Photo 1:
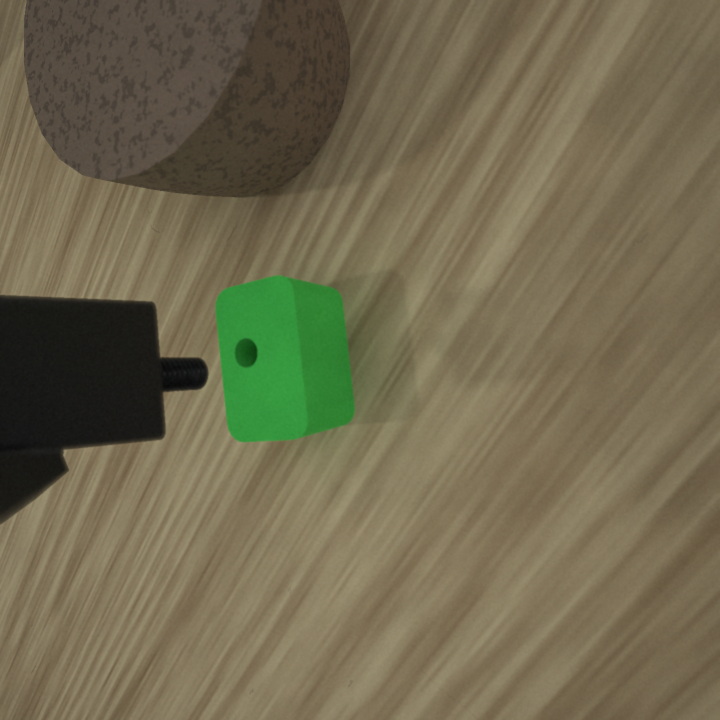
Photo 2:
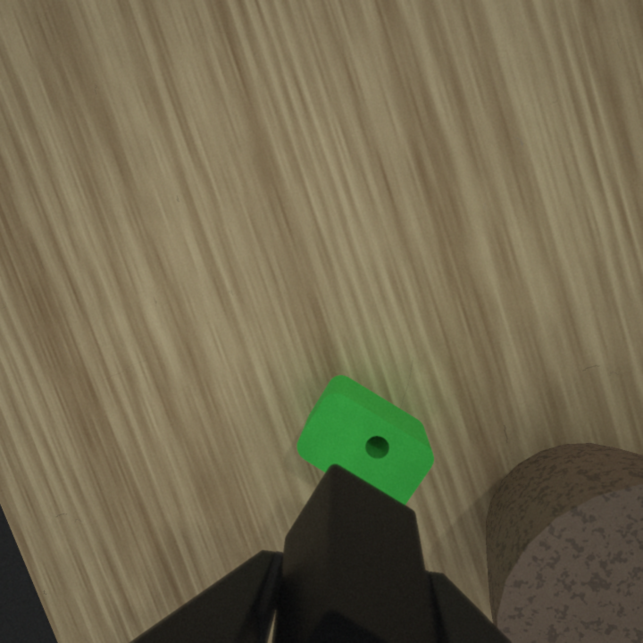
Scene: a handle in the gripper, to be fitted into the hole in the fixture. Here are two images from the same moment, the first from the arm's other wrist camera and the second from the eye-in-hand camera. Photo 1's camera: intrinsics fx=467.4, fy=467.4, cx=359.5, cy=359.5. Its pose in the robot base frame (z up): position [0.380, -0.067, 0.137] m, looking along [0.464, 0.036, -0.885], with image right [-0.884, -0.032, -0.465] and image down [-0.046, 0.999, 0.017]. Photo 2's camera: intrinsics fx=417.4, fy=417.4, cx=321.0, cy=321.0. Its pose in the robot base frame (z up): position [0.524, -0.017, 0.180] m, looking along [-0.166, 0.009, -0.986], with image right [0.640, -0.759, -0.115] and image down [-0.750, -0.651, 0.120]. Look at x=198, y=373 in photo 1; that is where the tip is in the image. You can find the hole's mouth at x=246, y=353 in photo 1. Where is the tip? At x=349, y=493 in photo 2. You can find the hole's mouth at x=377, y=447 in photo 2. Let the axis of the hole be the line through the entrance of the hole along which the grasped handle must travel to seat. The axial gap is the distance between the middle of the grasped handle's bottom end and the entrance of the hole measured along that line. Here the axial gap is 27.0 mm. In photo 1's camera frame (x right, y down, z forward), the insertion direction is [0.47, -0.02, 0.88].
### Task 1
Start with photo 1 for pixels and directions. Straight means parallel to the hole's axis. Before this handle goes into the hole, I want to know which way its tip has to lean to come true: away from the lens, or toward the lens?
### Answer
Away from the lens

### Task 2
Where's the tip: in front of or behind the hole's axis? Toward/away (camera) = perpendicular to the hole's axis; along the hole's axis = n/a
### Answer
in front

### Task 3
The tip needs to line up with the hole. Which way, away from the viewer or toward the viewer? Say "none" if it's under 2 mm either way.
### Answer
away

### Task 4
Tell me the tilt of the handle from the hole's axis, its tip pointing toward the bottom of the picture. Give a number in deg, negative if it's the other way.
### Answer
0.9

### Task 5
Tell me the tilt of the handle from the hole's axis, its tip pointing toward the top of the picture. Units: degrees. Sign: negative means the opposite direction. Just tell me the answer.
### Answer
-0.9
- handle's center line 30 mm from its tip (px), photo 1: x=65, y=377
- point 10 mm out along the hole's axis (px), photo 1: x=221, y=353
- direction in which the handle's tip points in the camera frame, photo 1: [0.53, 0.00, 0.85]
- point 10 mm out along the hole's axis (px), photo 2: x=377, y=459
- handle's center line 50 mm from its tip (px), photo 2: x=351, y=614
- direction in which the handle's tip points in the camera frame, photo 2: [0.06, -0.07, 1.00]
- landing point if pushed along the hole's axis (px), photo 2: x=352, y=456
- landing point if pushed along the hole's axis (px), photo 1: x=269, y=369

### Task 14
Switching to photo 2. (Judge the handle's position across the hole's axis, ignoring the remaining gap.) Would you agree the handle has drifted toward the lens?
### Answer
No
